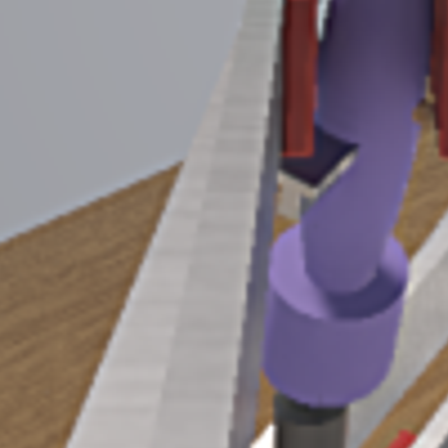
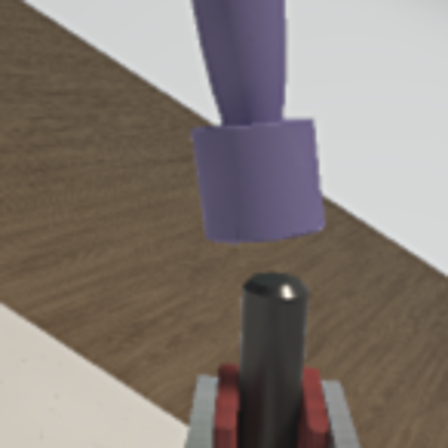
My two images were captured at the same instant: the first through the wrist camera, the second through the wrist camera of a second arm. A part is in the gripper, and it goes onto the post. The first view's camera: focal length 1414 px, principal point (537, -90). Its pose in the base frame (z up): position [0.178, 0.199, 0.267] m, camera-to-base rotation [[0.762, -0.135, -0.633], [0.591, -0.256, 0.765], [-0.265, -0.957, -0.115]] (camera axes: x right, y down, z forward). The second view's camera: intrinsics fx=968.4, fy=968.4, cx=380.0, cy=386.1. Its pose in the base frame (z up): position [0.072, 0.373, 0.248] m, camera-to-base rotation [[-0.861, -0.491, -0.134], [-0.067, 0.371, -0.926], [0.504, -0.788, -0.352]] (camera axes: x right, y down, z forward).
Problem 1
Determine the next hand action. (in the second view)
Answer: Tilt the part's rear end 10° to the right and 6° nearer to the camera, pivoting on its leading end. Shift the part 1 mm to the right. Then push it straight on.
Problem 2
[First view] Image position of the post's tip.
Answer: (311, 391)
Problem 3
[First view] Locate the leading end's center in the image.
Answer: (325, 352)
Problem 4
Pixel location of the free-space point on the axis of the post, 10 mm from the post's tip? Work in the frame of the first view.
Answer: (314, 301)
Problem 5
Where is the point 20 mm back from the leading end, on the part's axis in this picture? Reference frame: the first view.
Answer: (352, 188)
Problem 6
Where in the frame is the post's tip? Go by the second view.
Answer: (276, 279)
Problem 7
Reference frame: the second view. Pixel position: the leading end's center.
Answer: (265, 232)
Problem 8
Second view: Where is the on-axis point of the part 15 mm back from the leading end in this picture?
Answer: (248, 80)
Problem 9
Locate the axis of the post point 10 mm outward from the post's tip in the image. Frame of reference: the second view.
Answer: (281, 184)
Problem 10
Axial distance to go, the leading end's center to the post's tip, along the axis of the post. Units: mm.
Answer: 5 mm
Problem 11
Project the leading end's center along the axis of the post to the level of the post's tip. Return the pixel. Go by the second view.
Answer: (263, 278)
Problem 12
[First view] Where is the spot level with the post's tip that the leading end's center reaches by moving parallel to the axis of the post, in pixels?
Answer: (323, 396)
